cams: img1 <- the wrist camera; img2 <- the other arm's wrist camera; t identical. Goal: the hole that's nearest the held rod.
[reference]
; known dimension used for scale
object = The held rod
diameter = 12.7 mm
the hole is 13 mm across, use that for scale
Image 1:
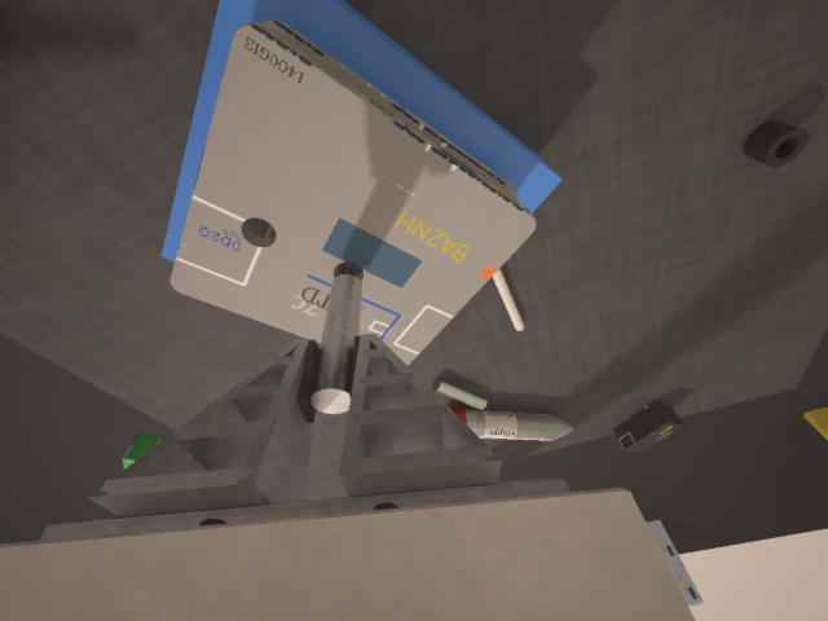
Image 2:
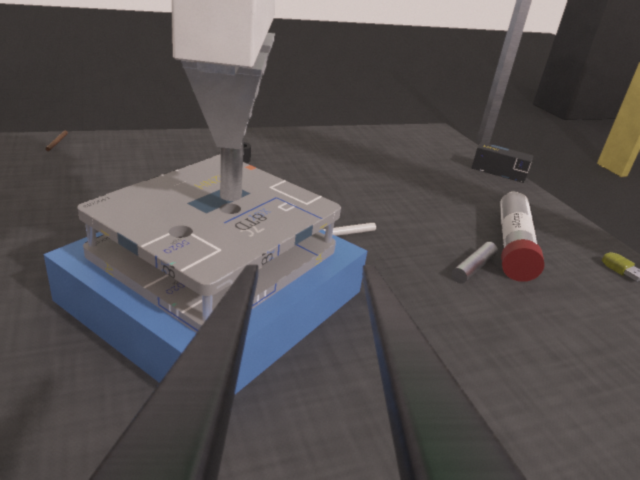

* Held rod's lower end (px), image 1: (347, 286)
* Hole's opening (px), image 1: (348, 274)
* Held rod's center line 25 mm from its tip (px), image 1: (341, 328)
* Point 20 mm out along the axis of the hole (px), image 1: (345, 303)
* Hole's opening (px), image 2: (230, 208)
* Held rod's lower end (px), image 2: (230, 195)
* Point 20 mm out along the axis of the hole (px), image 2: (231, 178)
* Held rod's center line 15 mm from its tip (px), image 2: (231, 172)
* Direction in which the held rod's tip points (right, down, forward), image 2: [-0.11, 0.84, 0.52]
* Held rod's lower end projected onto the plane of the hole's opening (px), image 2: (230, 208)
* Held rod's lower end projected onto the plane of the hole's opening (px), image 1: (348, 274)

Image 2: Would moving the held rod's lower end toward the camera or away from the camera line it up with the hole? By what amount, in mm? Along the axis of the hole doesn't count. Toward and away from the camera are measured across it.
0 mm
